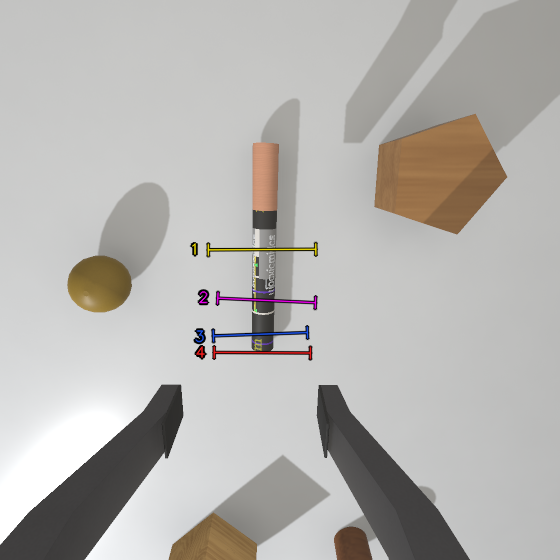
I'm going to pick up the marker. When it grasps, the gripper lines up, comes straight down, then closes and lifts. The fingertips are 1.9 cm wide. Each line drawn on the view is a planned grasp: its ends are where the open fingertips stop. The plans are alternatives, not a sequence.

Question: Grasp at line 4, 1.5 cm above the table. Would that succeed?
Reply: No

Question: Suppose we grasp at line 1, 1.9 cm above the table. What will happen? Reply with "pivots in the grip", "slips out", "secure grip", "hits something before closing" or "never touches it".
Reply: never touches it
